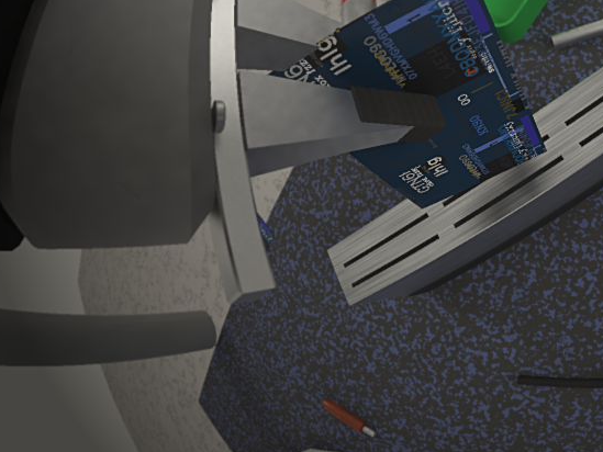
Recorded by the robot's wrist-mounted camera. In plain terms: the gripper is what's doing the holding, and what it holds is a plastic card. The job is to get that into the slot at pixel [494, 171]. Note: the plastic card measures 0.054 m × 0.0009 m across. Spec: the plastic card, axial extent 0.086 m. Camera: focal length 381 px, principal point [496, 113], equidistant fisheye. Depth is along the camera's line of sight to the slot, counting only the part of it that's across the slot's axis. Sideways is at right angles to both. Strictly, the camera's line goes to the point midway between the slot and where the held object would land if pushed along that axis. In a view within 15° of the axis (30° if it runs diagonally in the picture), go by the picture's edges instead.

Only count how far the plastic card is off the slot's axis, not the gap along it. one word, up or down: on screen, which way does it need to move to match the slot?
up
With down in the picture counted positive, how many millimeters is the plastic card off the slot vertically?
5 mm
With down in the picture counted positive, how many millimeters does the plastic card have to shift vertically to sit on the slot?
-5 mm
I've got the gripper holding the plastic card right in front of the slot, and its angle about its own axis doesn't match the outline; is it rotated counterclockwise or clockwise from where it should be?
It's rotated 6° clockwise from where it should be.
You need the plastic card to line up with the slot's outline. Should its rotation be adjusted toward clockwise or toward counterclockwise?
It should be adjusted toward counterclockwise.
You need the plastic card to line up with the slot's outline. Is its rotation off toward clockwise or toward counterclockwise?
It's off toward clockwise.
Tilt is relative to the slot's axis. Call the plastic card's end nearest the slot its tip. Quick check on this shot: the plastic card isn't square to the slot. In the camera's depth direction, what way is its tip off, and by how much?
Toward the camera, 7°
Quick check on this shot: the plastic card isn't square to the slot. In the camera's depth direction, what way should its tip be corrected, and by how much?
Away from the camera, 7°
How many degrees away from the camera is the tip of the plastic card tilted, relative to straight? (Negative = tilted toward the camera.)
-7°
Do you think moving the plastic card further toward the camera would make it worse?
Yes
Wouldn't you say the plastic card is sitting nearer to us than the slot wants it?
Yes
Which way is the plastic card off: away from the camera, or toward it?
toward
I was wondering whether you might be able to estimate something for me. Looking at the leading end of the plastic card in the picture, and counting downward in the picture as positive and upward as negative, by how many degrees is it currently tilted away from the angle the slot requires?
+13°
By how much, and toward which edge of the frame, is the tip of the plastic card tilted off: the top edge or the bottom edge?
13° toward the bottom edge
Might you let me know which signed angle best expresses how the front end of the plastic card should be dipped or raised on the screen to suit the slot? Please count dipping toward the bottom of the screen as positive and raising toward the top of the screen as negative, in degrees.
-13°
